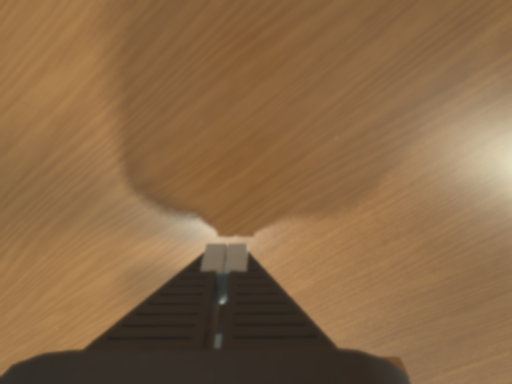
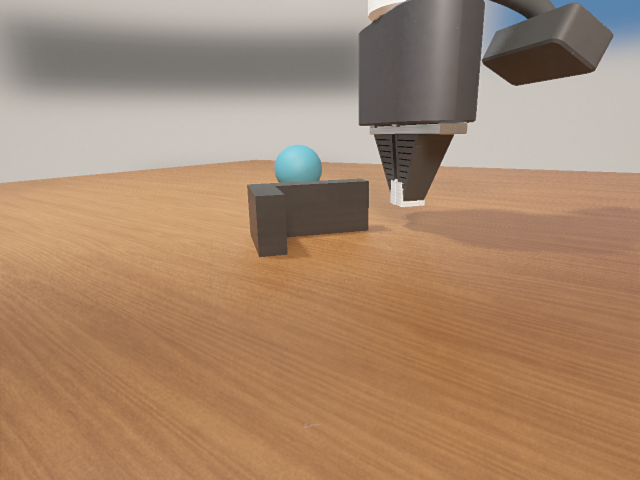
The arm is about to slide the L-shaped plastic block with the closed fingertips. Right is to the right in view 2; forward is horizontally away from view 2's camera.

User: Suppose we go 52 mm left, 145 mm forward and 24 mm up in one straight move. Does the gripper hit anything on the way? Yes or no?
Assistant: No
